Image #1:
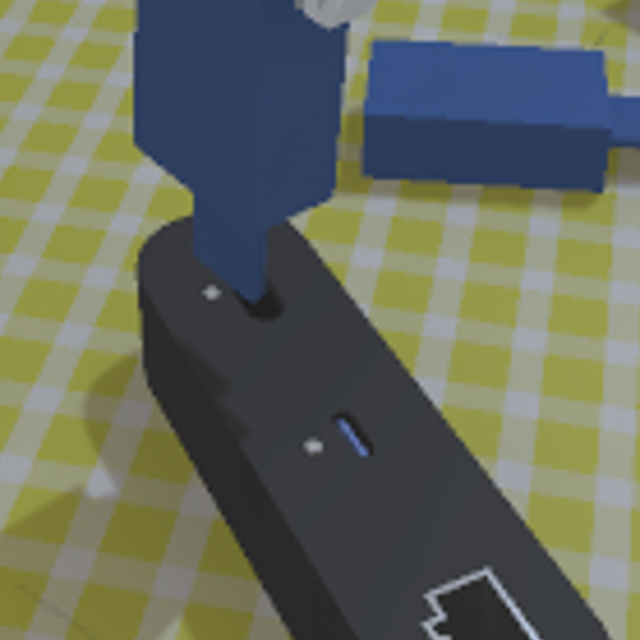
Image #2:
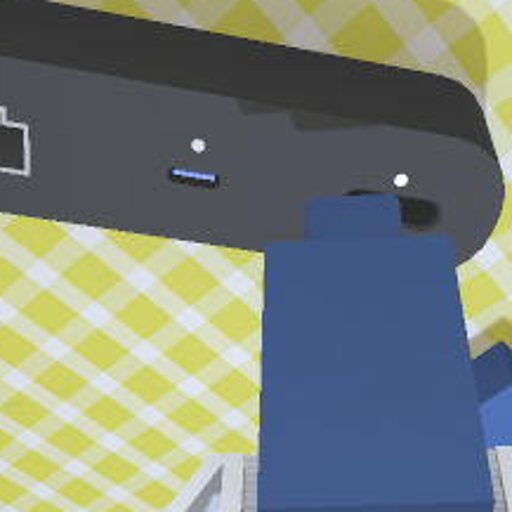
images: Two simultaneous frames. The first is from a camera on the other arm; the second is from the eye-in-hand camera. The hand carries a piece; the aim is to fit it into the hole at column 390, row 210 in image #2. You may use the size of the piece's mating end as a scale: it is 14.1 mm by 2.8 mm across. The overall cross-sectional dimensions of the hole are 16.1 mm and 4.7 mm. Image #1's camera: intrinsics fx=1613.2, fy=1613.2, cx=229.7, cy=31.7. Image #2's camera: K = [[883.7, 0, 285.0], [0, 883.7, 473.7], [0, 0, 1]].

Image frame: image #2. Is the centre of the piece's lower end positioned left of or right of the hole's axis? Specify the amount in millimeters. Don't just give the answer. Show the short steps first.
Tip at (351, 203), hole at (390, 210)
Gap along the axis ≈ 11.7 mm
Pushed straight in, it lands at (347, 162)
Its miss has a component of 37.0 px left
Scale that way ≈ 6.23 px/mm
Offset = 37.0 / 6.23 = 5.9 mm
=> 5.9 mm left

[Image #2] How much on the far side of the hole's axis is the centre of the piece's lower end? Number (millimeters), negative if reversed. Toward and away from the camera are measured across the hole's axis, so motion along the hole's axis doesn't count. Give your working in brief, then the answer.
Image #2: tip at (351, 203), hole at (390, 210)
Image #1: tip at (227, 273), hole at (248, 282)
Let g be the gap along the axis, d the offset away from image #2's camera, and s the offset to the right in image #2
s ≈ -5.9 mm
In image #2 it looks -2.1 mm out along the axis: 0.55 g + 0.84 d + 0.03 s = -2.1
In image #1 it looks -2.8 mm across the axis (right is positive): 0.71 d - 0.71 s = -2.8
Solving: g = 11.5 mm, d = -9.8 mm
=> -9.8

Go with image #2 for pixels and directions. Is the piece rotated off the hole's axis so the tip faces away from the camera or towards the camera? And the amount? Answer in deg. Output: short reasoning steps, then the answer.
If it were straight, the piece would be seen about 32° from end-on
It's seen about 36° from end-on
Its back end leans 36 - 32 = 4° away from the camera, so its tip points towards the camera
=> 4° towards

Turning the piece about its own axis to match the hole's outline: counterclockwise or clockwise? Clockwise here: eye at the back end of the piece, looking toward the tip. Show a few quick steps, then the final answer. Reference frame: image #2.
Across its tip, its midline runs from (307, 205) to (395, 200)
Matched to the hole, that would run from (308, 196) to (393, 210)
So it's rolled about 14° counterclockwise
=> clockwise
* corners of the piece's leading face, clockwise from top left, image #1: (190, 252), (205, 245), (265, 295), (250, 303)
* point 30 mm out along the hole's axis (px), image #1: (243, 116)
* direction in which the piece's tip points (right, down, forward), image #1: [-0.04, 0.86, 0.51]
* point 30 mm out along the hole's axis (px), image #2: (408, 327)
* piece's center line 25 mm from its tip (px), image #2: (359, 319)
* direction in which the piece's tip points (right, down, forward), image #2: [0.00, -0.80, 0.60]
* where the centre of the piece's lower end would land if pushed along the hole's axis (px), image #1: (229, 337)
